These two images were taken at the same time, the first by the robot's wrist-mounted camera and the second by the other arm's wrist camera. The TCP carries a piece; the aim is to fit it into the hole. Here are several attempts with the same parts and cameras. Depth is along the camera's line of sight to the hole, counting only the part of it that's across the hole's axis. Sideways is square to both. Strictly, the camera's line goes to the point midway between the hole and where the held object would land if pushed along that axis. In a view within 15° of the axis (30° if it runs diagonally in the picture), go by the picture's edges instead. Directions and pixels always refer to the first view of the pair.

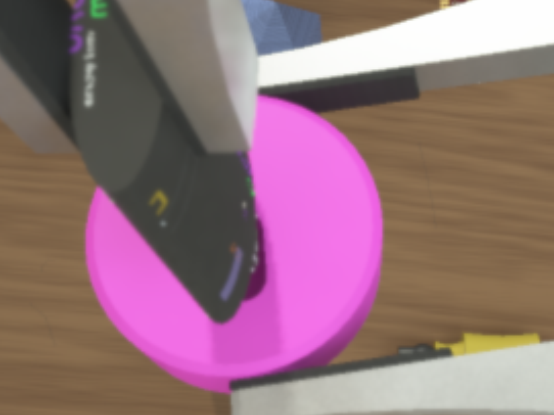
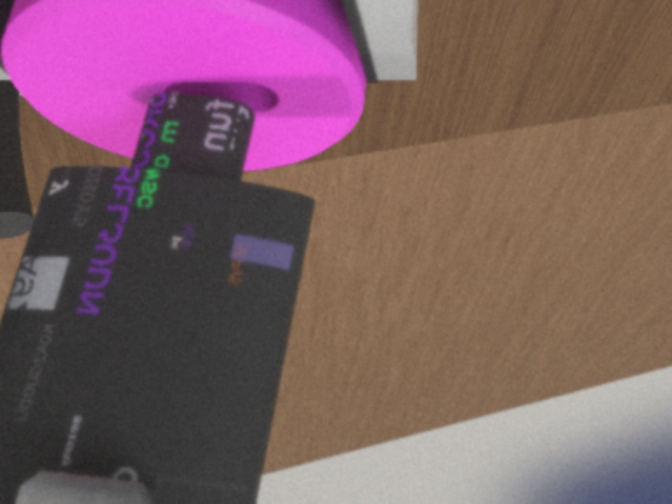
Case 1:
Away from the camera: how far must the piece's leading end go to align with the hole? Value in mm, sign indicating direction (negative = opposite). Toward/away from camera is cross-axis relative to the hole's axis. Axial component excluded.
-2

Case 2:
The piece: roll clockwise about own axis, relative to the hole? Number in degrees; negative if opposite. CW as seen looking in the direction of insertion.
1.7
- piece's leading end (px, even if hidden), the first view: [236, 238]

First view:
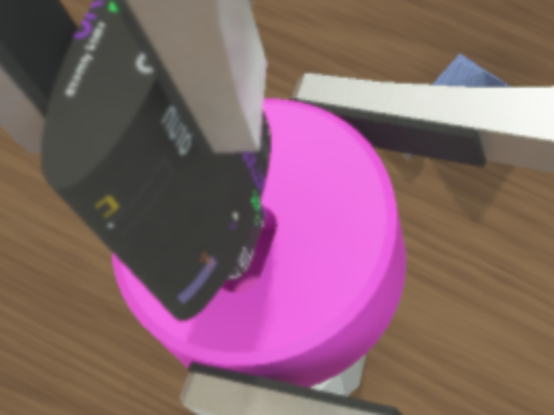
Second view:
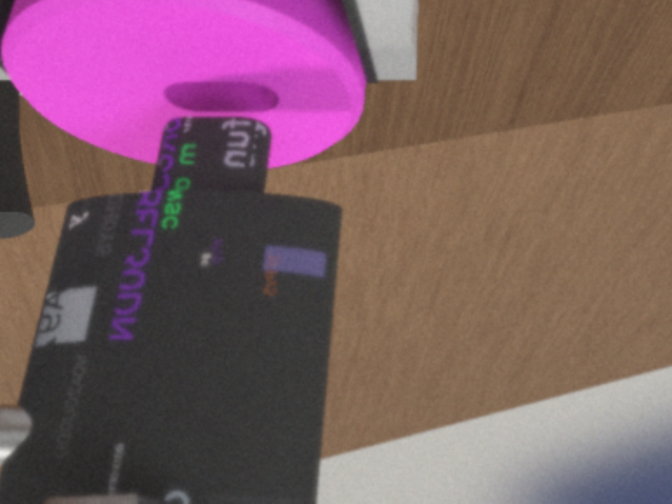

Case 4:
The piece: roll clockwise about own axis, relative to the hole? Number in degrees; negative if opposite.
0.0

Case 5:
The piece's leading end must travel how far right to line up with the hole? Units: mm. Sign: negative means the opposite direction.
0
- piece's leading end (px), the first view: [237, 238]

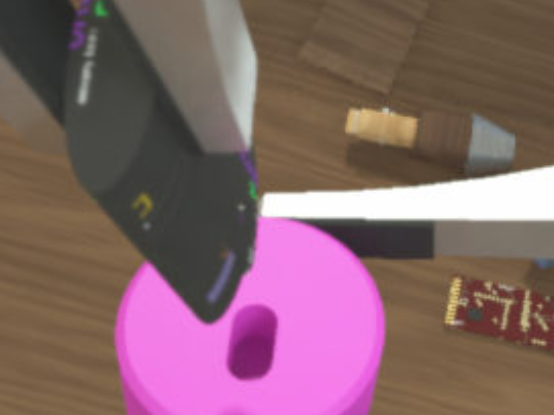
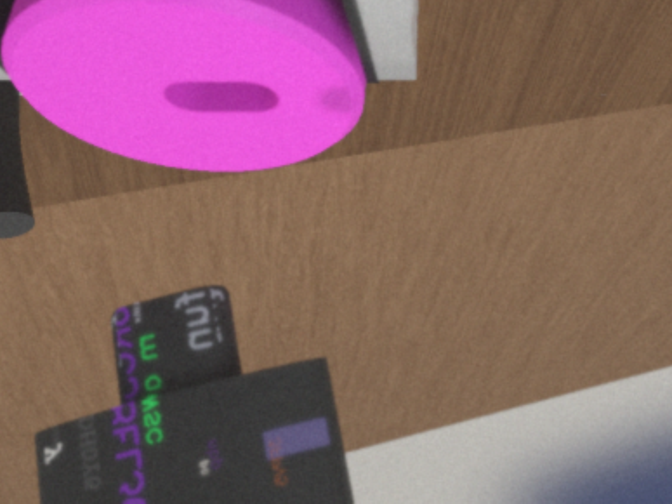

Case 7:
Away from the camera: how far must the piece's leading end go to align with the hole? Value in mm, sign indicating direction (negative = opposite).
-4

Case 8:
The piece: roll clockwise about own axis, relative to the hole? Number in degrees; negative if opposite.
-1.4

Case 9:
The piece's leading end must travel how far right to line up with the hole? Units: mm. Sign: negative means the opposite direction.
3
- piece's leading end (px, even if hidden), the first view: [236, 238]

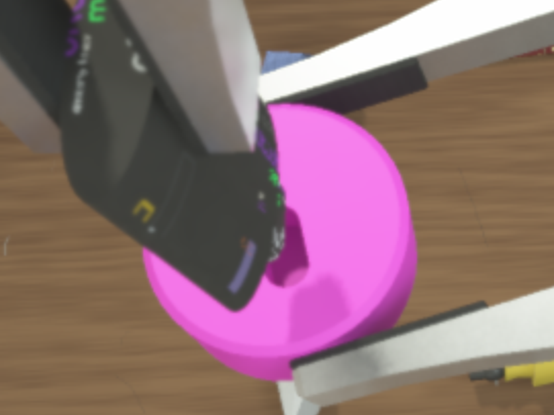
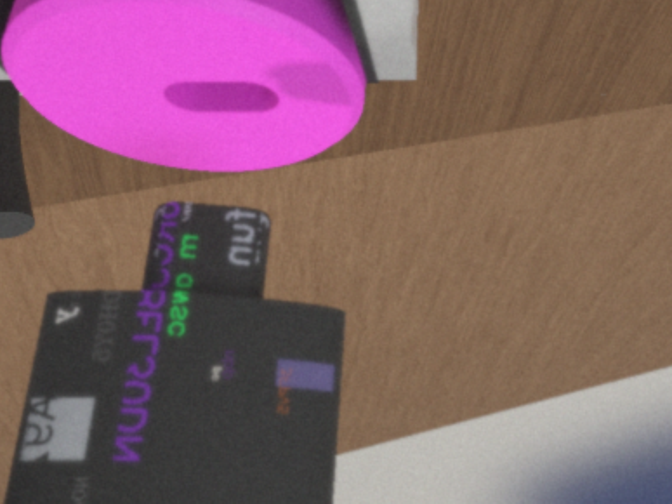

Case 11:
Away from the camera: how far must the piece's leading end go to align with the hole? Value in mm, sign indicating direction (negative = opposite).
2

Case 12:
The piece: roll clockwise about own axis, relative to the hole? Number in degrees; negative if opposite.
15.1
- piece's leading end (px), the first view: [265, 222]

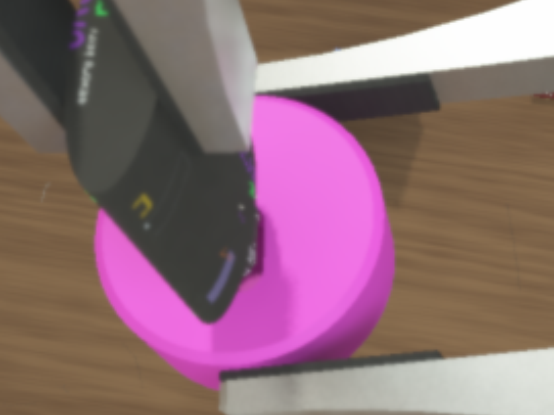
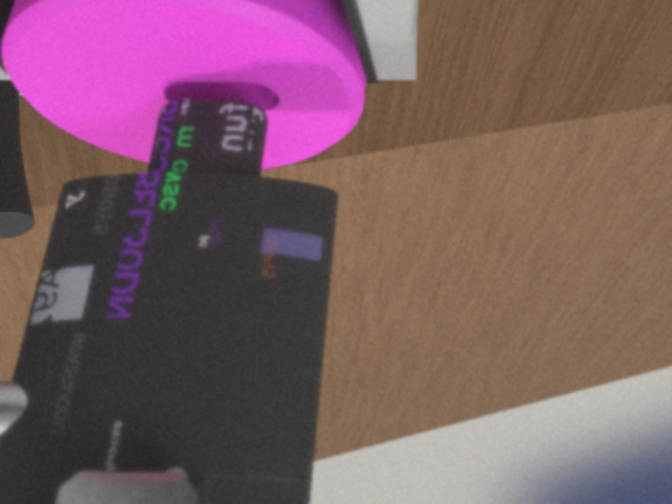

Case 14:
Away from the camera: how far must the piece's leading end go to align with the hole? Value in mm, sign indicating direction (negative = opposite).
-1

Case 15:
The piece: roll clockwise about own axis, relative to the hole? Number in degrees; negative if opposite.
2.9

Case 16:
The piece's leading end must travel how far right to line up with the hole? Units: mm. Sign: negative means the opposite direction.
0
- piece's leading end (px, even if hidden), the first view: [236, 238]
